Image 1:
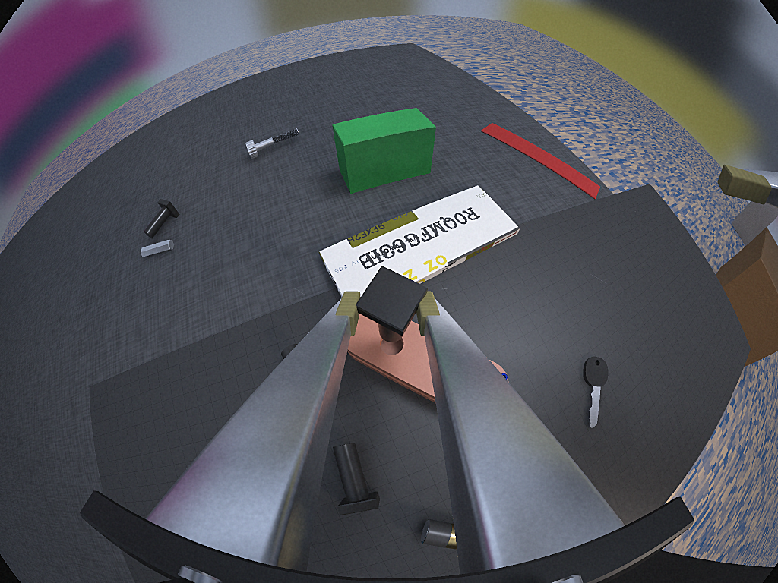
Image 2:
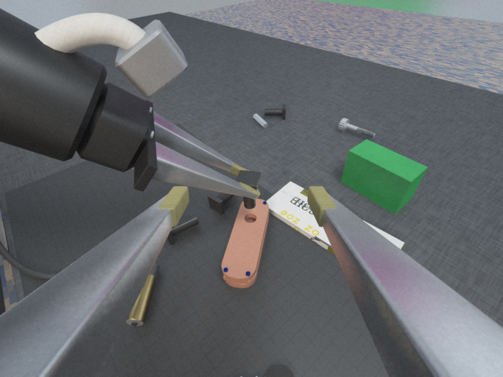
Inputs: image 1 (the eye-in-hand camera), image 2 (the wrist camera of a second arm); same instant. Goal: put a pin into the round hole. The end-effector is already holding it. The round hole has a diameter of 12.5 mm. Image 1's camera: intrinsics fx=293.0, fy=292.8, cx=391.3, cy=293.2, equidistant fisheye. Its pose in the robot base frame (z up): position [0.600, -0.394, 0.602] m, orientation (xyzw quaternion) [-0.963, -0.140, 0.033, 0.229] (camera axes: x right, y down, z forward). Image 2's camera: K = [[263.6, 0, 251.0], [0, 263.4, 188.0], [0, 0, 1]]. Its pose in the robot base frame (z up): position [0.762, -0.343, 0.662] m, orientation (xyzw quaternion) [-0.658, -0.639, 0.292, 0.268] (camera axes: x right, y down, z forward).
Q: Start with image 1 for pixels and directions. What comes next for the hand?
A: It's lined up and straight, so guide it straight in.
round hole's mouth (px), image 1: (391, 343)
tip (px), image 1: (391, 330)
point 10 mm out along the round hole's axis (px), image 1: (391, 337)
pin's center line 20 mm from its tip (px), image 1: (391, 313)
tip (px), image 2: (249, 204)
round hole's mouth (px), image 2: (250, 218)
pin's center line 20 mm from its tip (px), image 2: (248, 189)
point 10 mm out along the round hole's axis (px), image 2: (250, 211)
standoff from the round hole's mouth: 20.0 mm
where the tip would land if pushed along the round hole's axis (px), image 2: (250, 218)
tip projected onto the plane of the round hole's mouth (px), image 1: (391, 342)
